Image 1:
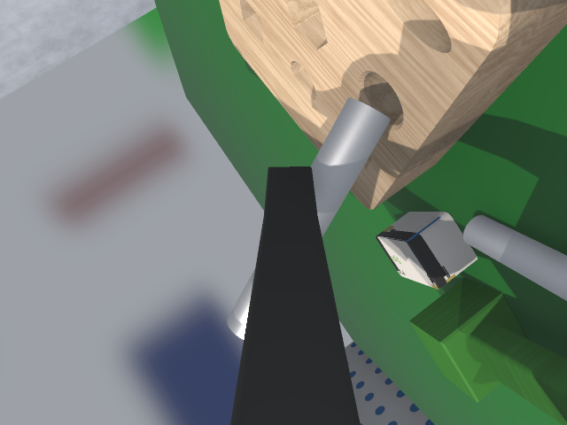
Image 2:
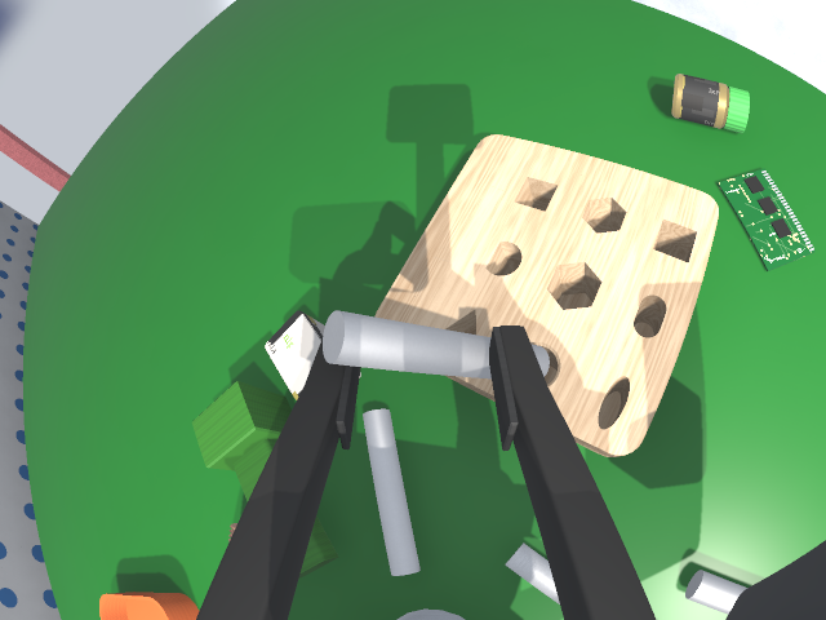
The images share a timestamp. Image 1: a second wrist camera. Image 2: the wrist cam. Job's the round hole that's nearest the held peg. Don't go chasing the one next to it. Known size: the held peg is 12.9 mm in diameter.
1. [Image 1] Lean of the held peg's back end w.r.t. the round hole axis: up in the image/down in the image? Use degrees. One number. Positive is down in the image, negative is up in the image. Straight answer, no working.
28
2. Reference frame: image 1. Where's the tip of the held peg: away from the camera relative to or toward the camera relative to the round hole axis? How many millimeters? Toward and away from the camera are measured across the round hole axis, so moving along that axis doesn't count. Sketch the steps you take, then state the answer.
Image 1: tip at (369, 108), round hole at (380, 101)
Image 2: tip at (534, 363), round hole at (535, 366)
Let g be the gap along the axis, d the offset away from image 1's camera, and s the offset downward in image 1
s ≈ 0.0 mm
In image 1 it looks 3.3 mm out along the axis: 0.89 g + 0.46 d = 3.3
In image 2 it looks 0.9 mm out along the axis: 0.25 g + 0.89 d - 0.37 s = 0.9
Solving: g = 3.7 mm, d = 0.0 mm
So: 0.0 mm
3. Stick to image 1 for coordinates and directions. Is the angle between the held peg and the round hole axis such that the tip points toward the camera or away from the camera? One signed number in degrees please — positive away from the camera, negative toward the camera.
-20
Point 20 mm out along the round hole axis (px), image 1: (320, 142)
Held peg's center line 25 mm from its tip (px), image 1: (323, 189)
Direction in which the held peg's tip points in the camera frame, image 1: [0.46, -0.85, -0.24]
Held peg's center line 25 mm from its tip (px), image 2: (484, 357)
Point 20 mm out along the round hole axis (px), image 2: (529, 351)
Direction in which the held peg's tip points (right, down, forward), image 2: [0.81, 0.17, 0.56]
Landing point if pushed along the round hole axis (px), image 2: (535, 366)
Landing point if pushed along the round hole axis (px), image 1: (380, 101)
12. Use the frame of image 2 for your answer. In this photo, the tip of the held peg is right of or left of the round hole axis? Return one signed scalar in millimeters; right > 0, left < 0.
0.1
